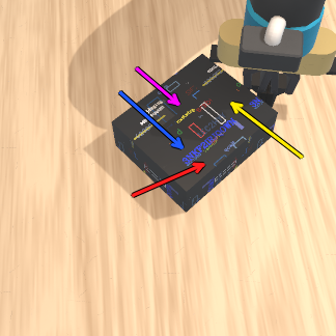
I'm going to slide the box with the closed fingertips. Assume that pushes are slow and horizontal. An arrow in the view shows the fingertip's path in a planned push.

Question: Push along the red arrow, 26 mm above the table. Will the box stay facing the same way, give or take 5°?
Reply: No
